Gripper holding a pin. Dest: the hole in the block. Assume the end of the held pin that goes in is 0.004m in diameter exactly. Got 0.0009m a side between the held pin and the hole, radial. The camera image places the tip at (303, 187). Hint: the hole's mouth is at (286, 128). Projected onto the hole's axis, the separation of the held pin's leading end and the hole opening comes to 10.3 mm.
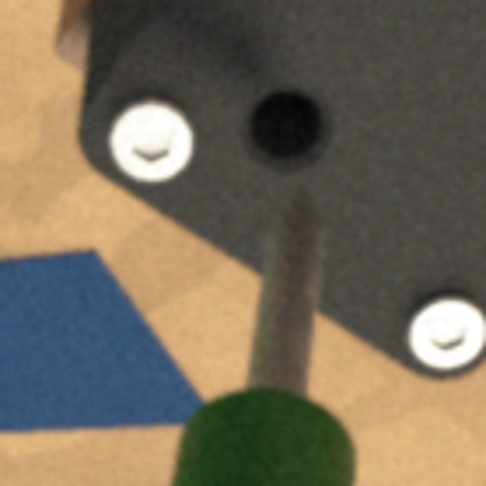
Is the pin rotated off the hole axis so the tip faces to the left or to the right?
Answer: right
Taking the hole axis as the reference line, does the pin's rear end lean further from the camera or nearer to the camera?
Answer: further
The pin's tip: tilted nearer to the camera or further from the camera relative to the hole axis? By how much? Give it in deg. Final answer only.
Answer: nearer, 7 degrees
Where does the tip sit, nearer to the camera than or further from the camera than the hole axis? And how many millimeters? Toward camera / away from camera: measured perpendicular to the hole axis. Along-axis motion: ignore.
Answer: 0 mm
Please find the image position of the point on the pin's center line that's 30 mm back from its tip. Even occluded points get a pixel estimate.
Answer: (267, 457)
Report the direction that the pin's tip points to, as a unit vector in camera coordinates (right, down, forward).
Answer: [0.10, -0.70, 0.71]
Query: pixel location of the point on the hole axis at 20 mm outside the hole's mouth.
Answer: (301, 243)
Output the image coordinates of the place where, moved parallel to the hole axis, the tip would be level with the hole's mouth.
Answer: (295, 131)
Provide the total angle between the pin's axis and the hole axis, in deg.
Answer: 11 degrees
